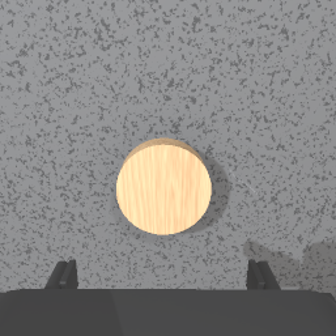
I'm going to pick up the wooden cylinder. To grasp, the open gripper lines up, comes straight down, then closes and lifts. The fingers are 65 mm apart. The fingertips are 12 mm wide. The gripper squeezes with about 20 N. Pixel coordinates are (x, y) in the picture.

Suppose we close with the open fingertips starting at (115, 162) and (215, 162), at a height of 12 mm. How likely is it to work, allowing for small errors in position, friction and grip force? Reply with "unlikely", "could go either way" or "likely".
likely
